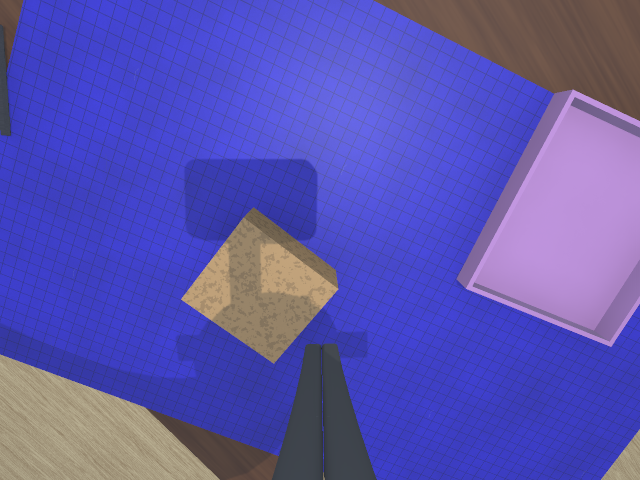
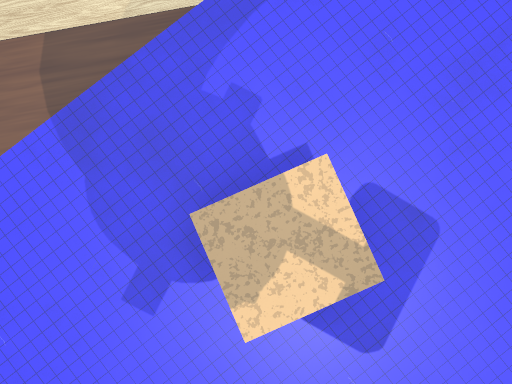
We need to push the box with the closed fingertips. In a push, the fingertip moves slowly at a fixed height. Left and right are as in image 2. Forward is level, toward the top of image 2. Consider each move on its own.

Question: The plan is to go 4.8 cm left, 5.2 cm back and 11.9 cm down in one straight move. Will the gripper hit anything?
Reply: No.

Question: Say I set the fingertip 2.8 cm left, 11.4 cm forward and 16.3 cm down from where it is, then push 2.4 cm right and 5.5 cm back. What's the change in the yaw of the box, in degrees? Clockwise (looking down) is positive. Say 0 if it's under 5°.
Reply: 0

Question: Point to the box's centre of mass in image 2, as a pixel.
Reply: (283, 243)

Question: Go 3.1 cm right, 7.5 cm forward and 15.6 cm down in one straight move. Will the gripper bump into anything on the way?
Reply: Yes

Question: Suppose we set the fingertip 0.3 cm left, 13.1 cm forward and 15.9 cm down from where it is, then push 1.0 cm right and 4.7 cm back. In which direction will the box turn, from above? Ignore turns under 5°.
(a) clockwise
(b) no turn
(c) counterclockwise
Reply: a

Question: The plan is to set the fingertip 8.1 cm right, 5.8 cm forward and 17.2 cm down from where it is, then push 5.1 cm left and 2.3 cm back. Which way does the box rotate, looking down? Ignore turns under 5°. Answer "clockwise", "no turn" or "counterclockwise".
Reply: clockwise

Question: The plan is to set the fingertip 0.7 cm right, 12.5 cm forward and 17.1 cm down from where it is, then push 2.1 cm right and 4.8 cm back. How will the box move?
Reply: It slides, and turns clockwise by about 30° (seen from above).

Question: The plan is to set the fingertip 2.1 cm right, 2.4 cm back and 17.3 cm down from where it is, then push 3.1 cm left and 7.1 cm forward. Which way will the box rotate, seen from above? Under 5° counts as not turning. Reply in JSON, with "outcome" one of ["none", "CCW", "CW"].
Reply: {"outcome": "CW"}

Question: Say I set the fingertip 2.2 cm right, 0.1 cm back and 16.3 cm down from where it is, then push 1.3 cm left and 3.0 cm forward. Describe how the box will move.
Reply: It slides along with almost no turn.

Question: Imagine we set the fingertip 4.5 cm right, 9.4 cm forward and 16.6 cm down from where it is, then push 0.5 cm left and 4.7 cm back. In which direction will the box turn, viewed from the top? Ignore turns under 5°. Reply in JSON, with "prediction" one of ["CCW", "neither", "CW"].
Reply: {"prediction": "CW"}

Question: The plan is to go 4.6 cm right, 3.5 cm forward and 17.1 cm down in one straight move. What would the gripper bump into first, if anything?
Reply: The box

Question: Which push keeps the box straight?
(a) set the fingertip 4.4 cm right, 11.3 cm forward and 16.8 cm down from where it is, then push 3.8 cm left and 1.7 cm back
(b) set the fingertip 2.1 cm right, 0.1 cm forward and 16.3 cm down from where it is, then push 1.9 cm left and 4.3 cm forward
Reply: (b)

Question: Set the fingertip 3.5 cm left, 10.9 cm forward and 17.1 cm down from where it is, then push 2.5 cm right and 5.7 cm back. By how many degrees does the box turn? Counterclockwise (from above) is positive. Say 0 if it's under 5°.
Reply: 20

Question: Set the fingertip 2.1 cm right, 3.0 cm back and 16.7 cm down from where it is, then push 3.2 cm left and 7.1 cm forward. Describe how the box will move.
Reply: It slides, and turns clockwise by about 15° (seen from above).
